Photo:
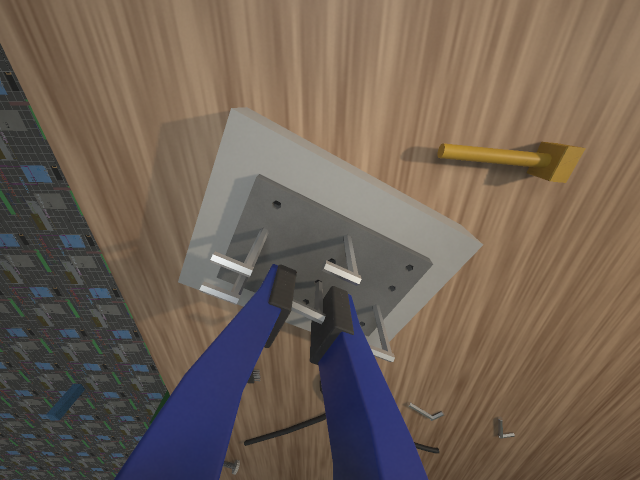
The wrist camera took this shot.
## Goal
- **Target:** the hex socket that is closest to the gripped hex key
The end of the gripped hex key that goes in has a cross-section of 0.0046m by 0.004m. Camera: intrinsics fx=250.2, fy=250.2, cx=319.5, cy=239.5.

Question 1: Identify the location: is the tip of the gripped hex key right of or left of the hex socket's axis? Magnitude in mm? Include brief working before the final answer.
Tip at (319, 284), hex socket at (318, 282)
Gap along the axis ≈ 1.8 mm
Pushed straight in, it lands at (319, 282)
Its miss has a component of 1.1 px right
Scale that way ≈ 1.67 px/mm
Offset = 1.1 / 1.67 = 0.7 mm
Answer: Right, 0.7 mm
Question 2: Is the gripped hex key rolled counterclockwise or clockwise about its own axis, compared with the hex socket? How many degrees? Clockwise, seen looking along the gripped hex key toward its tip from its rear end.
Hard to tell from this view: somewhere between 20° clockwise and 18° counterclockwise. I'd look again from closer, or from another side.
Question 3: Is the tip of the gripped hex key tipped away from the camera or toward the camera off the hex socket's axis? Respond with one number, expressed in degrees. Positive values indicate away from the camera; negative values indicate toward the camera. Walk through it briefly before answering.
If it were straight, the gripped hex key would be seen about 39° from end-on
It's seen about 20° from end-on
Its rear end leans 39 - 20 = 19° toward the camera, so its tip points away from the camera
Answer: 19
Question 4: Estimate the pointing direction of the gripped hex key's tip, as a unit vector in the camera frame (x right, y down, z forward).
[0.00, -0.17, 0.99]
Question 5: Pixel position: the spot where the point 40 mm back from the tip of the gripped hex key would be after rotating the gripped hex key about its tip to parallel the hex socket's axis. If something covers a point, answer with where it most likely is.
(317, 341)
